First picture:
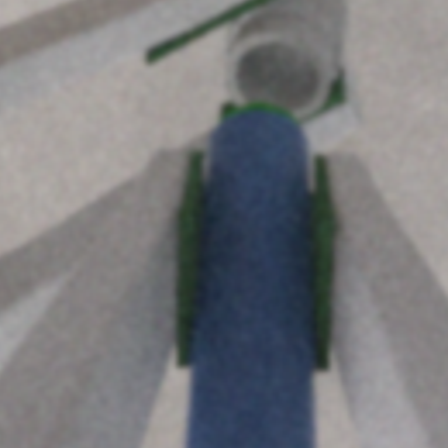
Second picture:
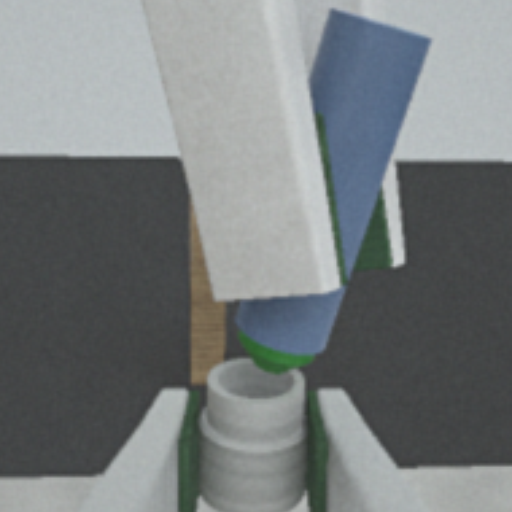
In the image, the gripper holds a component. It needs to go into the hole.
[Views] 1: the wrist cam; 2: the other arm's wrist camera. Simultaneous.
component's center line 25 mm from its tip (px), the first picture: [256, 238]
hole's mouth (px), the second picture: [256, 379]
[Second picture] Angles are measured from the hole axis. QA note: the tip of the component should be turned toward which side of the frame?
Right
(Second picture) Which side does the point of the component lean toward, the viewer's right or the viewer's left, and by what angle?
The viewer's left, 14°
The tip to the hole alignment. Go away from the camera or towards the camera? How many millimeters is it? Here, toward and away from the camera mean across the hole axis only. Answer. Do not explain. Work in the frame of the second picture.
4 mm away
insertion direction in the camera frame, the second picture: [-0.04, 0.94, 0.35]
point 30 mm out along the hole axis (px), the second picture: [263, 226]
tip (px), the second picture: [269, 365]
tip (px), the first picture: [259, 114]
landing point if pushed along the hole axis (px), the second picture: [268, 390]
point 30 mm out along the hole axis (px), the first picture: [250, 192]
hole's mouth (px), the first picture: [276, 78]
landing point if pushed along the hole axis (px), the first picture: [263, 97]
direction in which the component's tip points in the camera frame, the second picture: [-0.27, 0.90, 0.34]
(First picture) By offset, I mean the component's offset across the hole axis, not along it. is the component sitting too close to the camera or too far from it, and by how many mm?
too far from the camera, 4 mm
